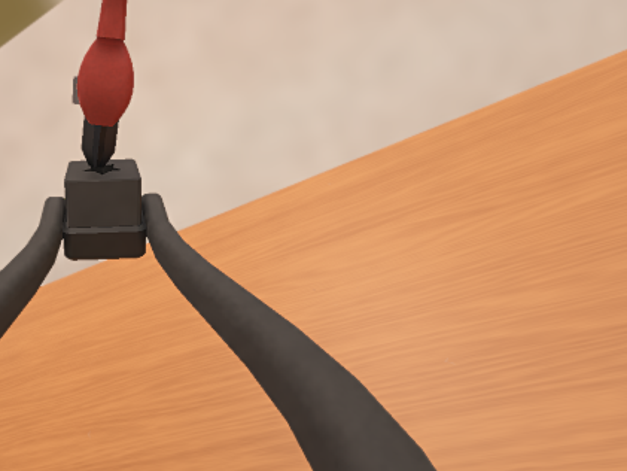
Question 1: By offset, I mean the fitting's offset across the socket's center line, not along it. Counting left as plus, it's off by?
1.7 mm
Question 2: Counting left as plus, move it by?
-1.7 mm
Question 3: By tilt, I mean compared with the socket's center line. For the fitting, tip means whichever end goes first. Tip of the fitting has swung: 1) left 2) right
1
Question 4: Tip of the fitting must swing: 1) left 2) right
2
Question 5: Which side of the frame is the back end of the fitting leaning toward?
Right
